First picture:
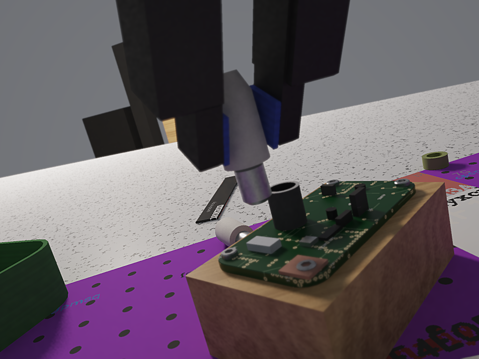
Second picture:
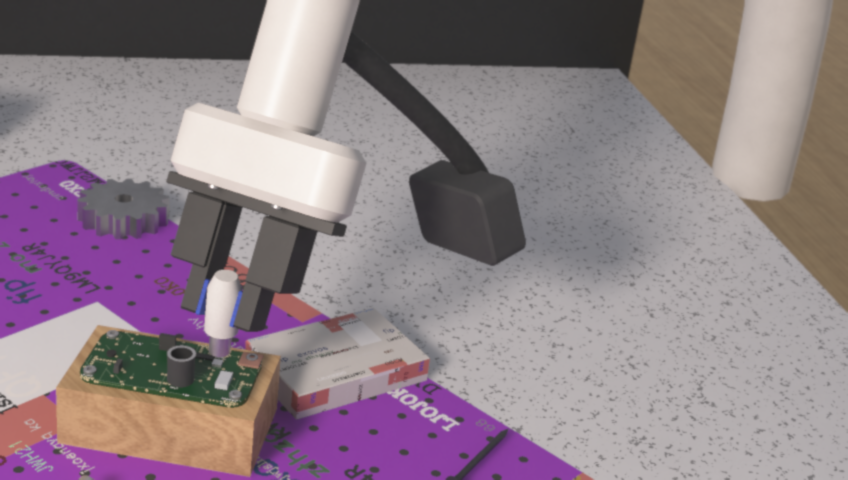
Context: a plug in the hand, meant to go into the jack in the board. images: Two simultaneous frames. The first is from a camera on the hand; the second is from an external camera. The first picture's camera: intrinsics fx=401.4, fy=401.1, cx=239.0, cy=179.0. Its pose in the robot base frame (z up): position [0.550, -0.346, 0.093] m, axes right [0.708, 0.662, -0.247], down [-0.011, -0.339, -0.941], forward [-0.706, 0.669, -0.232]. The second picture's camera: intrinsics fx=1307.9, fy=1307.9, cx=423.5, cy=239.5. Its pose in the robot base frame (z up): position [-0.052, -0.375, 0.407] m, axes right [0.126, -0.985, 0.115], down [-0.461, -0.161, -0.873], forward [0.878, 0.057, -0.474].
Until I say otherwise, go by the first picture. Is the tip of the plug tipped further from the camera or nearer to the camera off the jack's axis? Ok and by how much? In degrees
further, 1 degree
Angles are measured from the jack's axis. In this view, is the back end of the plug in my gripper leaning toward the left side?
Yes
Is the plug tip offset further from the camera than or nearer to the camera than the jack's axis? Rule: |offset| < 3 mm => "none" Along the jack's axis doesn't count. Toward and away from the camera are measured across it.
nearer
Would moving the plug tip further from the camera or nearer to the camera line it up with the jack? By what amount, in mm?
further, 15.0 mm
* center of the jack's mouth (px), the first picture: x=282, y=187
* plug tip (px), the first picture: x=258, y=200
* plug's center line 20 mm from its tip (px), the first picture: x=242, y=145
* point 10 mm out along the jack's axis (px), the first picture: x=276, y=161
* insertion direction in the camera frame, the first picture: [0.25, 0.94, 0.23]
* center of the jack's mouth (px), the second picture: x=181, y=353
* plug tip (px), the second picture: x=219, y=353
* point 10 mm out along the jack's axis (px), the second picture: x=182, y=335
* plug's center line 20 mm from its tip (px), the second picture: x=222, y=318
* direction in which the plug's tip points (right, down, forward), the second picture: [-0.15, 0.86, 0.49]
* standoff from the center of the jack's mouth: 1.5 mm
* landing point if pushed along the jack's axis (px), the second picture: x=219, y=355
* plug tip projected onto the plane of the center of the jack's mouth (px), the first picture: x=259, y=204
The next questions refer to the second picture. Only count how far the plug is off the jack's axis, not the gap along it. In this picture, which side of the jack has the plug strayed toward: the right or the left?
It has strayed toward the right.
